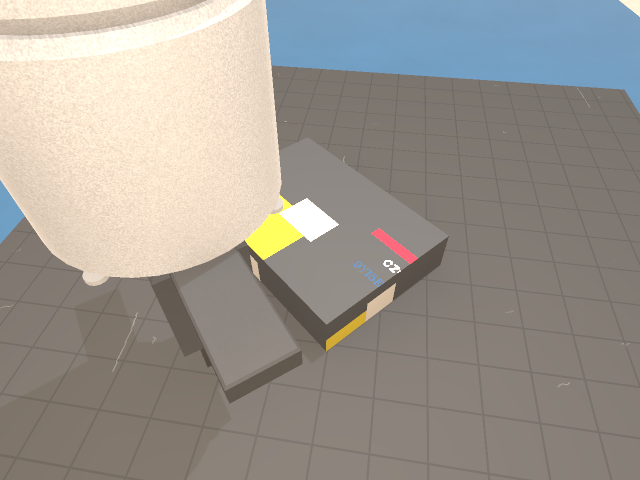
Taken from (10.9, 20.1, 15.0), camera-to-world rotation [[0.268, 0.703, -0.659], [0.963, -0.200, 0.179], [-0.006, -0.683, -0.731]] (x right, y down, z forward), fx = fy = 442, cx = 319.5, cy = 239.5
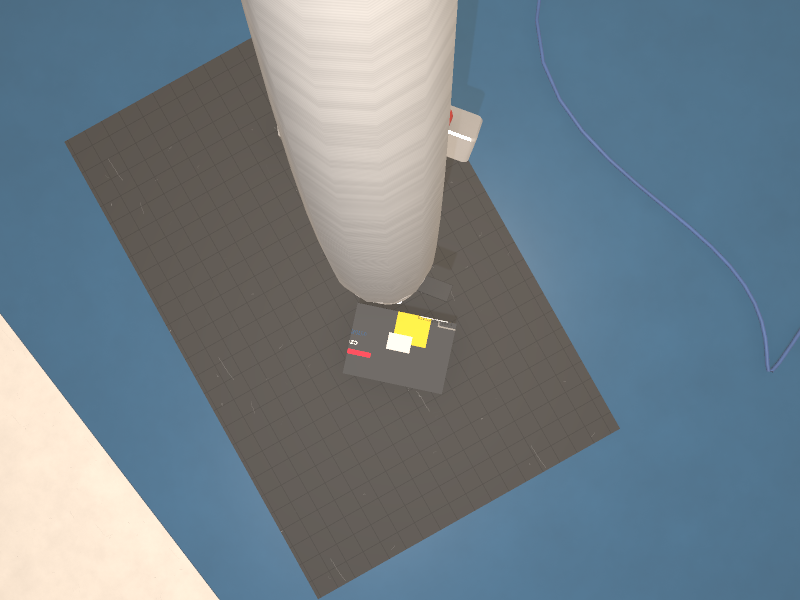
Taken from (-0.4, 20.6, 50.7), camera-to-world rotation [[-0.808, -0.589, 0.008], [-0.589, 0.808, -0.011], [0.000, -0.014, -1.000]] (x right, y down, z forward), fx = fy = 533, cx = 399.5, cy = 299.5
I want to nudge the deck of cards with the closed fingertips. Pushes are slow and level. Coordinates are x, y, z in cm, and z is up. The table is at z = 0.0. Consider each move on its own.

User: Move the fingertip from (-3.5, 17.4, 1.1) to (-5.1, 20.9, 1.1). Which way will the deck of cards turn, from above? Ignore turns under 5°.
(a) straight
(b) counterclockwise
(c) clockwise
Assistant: c

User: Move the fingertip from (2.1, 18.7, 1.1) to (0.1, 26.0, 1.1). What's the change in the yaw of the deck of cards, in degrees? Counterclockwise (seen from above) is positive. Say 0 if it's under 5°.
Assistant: 43

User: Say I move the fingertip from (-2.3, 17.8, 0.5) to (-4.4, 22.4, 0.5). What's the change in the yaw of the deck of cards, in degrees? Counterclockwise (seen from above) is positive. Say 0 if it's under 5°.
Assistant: -27

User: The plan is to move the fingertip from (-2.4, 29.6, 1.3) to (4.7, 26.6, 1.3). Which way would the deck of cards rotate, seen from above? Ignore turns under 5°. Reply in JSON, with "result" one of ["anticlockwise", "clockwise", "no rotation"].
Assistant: {"result": "clockwise"}

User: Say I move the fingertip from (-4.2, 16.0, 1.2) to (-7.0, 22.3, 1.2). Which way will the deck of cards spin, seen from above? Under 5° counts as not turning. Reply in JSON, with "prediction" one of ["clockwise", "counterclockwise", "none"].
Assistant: {"prediction": "clockwise"}

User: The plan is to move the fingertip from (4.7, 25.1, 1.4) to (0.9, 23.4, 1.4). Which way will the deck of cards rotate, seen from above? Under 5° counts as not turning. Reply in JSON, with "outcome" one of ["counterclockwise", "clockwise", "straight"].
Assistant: {"outcome": "clockwise"}

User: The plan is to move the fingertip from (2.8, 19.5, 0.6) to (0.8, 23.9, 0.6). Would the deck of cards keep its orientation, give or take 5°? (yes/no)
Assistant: no

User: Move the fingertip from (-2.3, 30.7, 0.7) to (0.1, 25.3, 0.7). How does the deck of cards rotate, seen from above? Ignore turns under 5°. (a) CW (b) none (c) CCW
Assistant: a
